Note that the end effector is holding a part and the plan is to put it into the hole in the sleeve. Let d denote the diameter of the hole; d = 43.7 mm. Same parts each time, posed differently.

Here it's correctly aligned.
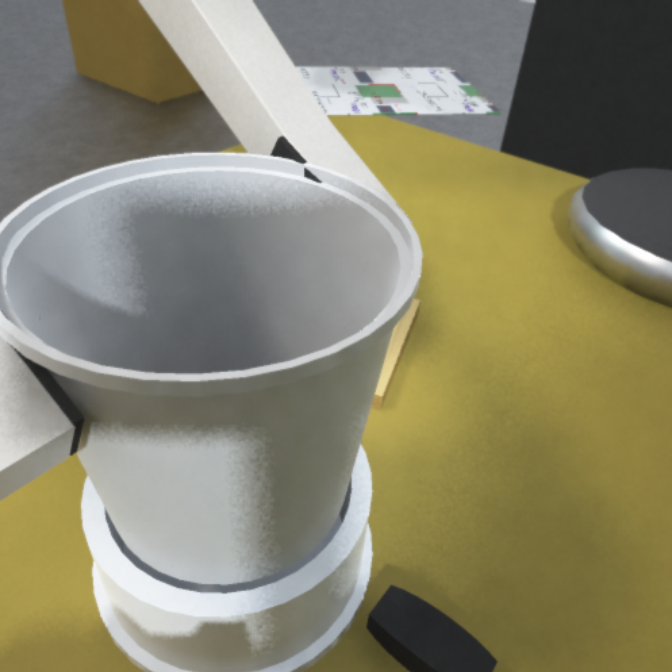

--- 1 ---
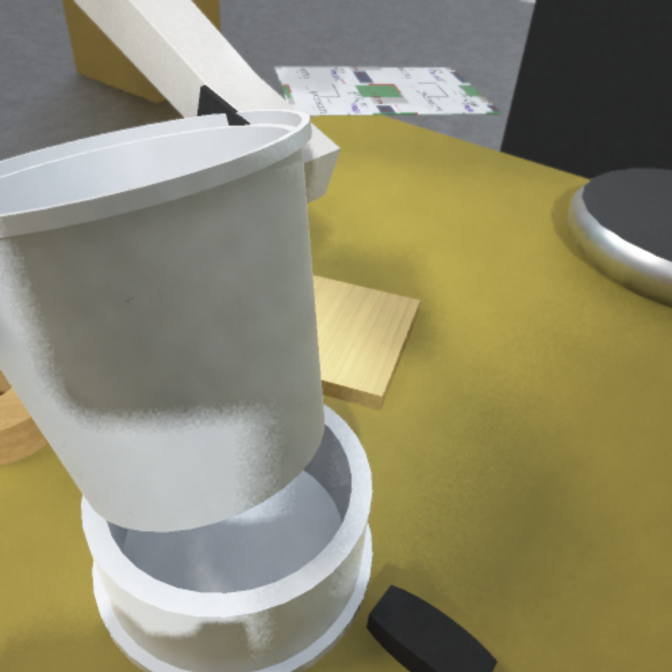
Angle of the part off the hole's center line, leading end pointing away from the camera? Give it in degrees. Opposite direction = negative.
-13
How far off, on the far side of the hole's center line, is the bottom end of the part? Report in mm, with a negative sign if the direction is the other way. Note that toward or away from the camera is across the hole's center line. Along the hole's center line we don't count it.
+2.0
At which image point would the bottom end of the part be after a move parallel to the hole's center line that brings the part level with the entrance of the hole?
(209, 471)

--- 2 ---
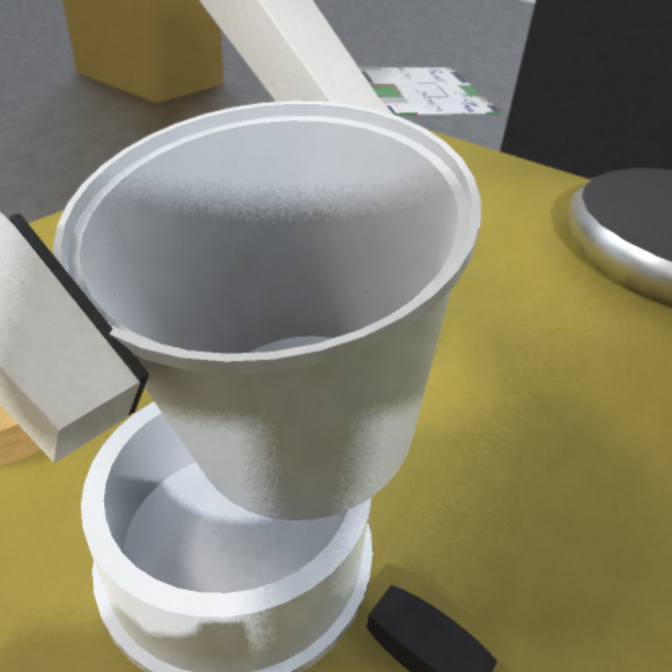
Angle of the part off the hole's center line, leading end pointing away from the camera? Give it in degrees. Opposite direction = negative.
+8
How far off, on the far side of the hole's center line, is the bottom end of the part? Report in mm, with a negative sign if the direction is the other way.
+9.5
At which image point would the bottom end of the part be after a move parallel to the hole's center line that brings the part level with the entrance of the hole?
(302, 434)

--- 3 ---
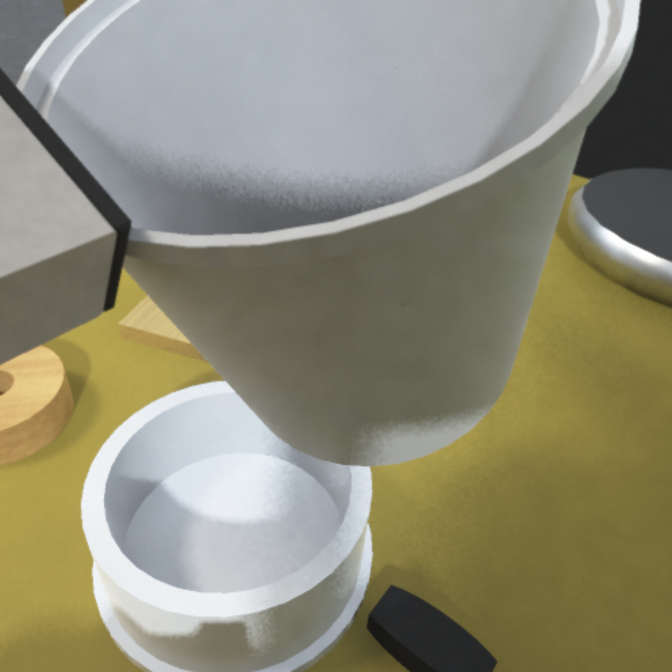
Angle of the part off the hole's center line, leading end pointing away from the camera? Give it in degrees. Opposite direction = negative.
+15
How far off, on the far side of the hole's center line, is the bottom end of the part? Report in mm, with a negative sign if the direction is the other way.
+2.2
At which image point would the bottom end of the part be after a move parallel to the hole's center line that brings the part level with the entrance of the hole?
(356, 468)

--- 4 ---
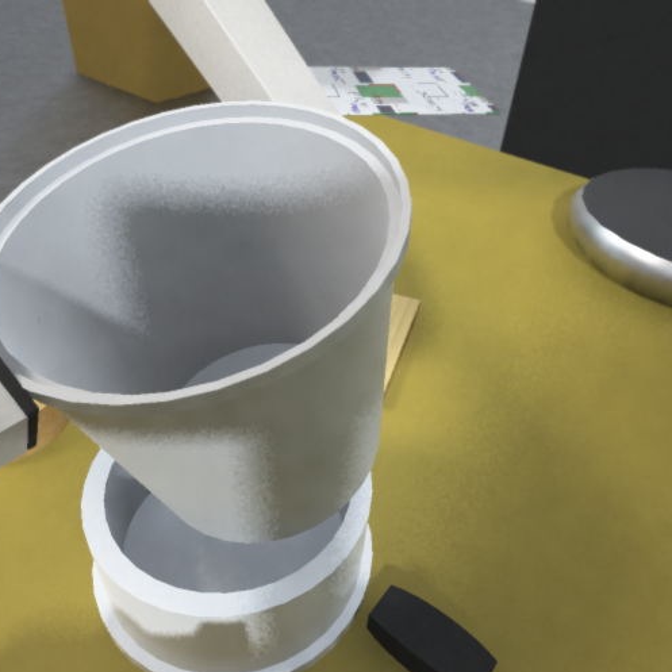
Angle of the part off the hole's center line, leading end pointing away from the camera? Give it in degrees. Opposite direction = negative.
+9
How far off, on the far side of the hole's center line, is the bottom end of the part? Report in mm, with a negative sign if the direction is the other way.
+5.0
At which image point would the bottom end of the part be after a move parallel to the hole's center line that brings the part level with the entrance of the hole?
(265, 453)

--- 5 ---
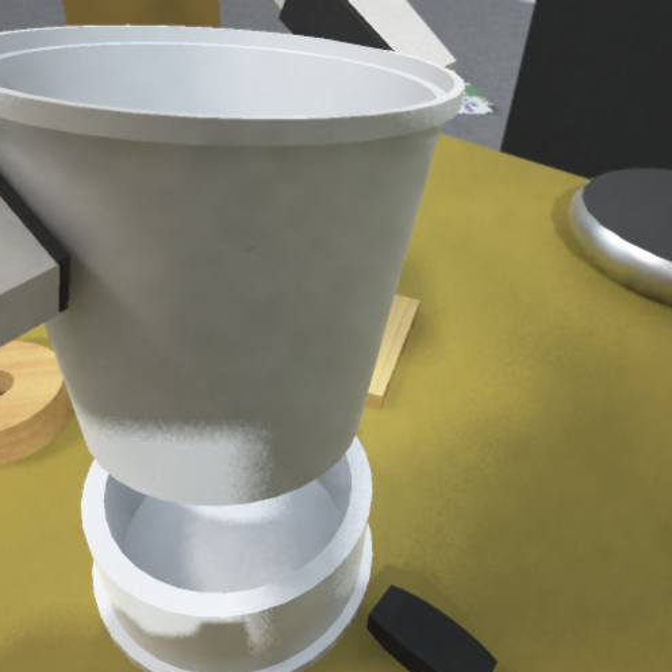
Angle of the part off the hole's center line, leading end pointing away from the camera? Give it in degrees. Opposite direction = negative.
-6
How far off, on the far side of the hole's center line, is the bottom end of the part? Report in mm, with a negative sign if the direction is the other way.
-2.4
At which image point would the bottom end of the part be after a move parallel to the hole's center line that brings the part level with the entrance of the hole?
(233, 488)

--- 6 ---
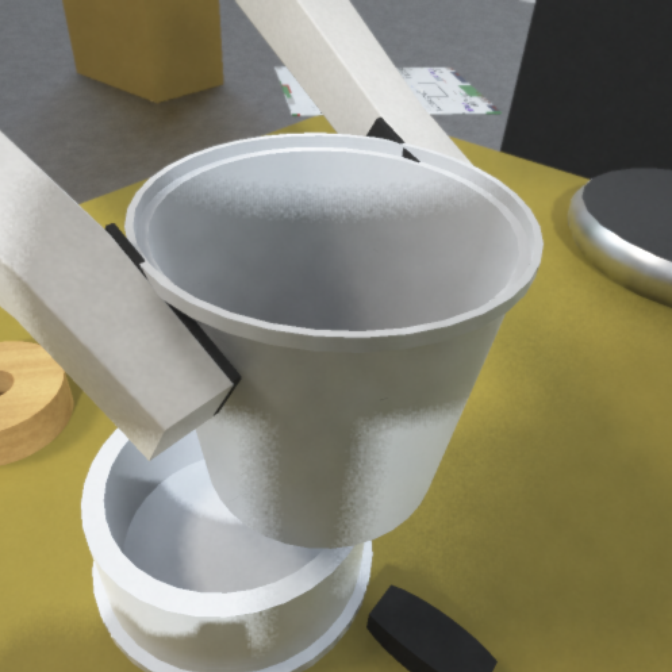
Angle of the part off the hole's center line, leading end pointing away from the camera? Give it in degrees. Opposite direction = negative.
0
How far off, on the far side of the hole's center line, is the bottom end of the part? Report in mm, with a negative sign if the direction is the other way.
+4.4
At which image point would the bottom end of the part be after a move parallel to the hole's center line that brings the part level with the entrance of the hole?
(320, 456)

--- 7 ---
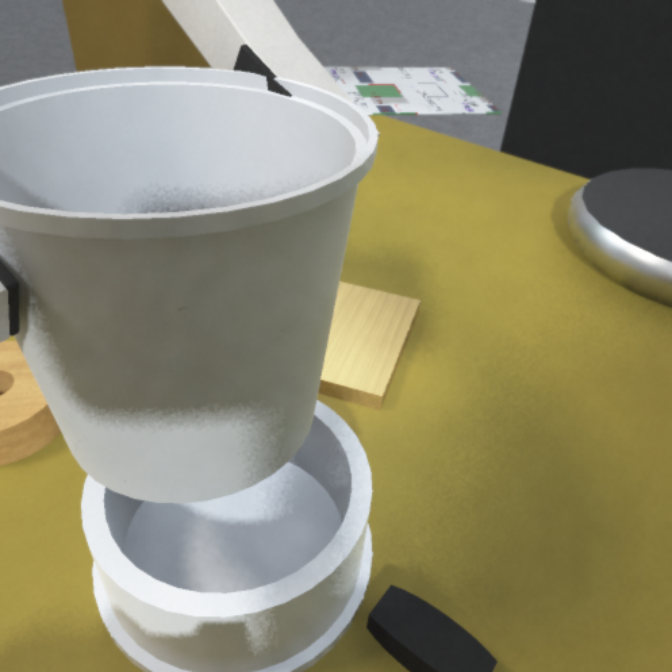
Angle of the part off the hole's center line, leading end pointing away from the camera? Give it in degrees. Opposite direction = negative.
-2
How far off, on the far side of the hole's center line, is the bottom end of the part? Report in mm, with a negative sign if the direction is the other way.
+6.8
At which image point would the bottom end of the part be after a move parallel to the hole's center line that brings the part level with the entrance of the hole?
(200, 452)
